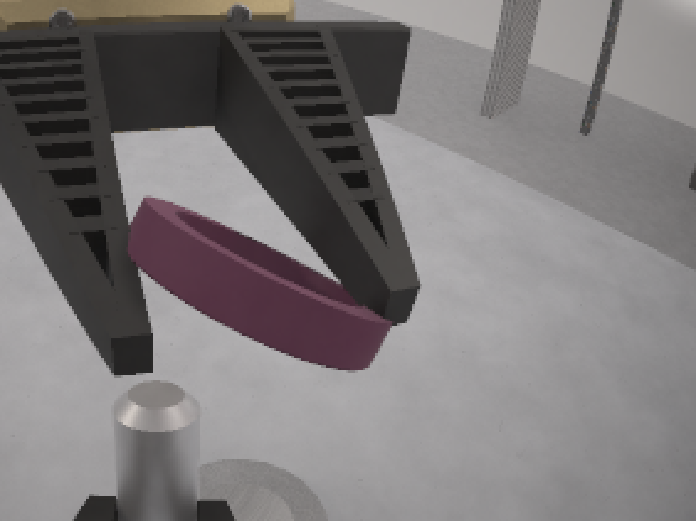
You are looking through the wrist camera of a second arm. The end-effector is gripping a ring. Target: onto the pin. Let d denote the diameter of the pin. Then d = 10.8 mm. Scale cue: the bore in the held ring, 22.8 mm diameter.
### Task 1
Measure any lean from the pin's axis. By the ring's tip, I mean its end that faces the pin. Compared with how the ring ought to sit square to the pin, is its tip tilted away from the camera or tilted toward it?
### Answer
Toward it
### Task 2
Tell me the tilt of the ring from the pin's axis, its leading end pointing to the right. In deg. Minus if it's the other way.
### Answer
-25.5
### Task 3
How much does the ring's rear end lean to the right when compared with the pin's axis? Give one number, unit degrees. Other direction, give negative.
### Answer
25.5
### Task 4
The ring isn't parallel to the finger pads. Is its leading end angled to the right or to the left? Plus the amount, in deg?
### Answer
30.3 degrees left
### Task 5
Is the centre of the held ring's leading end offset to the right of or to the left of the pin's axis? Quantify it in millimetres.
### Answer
10 mm right
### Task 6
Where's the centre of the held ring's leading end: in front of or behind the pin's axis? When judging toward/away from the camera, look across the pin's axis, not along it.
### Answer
In front
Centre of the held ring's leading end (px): x=246, y=301
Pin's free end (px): x=156, y=394
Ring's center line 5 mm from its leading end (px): x=268, y=261
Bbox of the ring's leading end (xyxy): [121, 238, 368, 372]
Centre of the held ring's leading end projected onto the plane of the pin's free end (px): x=241, y=404
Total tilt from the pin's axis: 26.5 degrees
